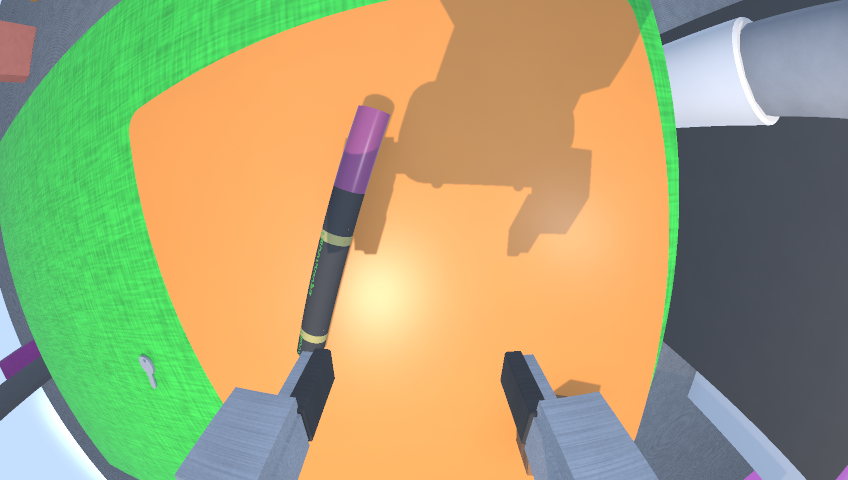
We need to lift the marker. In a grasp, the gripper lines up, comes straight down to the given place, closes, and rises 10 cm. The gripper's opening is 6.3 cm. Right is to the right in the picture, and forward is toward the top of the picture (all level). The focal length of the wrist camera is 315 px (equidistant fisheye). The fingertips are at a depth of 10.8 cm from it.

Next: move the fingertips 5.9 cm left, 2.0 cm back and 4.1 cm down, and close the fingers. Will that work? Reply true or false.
false
